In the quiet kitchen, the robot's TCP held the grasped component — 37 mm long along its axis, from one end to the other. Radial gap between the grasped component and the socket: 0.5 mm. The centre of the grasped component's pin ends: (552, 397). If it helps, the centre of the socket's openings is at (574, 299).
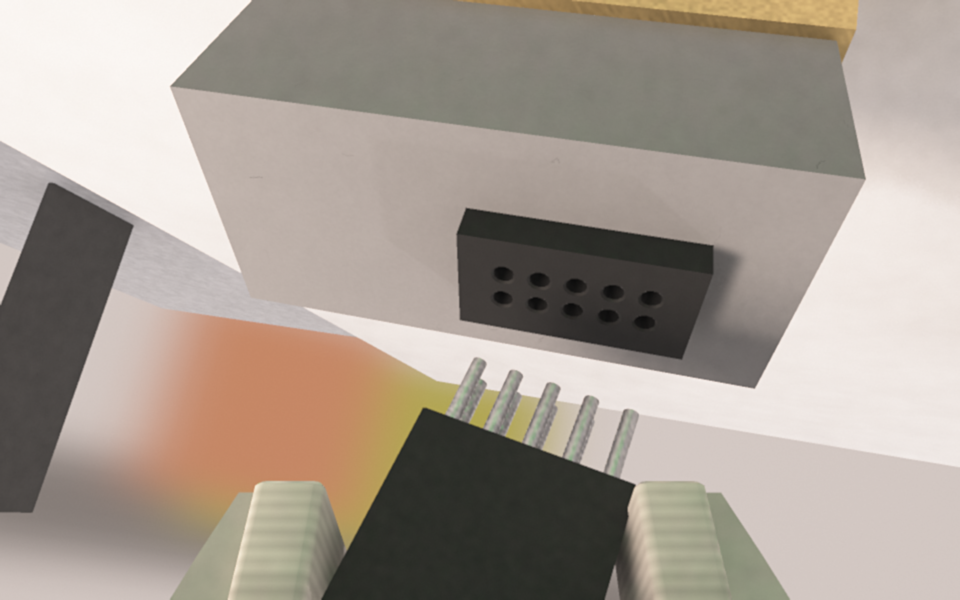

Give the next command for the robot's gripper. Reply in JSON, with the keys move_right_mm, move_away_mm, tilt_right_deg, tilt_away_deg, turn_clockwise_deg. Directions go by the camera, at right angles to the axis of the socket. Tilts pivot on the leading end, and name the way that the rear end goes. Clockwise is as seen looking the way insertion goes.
{"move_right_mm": 0.5, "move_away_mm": -3.8, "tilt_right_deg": 10, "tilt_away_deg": -3, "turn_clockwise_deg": 0}

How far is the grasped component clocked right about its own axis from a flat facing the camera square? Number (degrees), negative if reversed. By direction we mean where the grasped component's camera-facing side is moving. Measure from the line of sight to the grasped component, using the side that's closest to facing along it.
-8

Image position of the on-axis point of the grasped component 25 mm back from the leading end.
(478, 580)

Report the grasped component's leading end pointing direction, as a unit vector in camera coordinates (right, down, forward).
[0.38, -0.72, 0.57]

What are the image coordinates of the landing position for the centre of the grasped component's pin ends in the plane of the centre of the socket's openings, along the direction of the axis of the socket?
(567, 316)
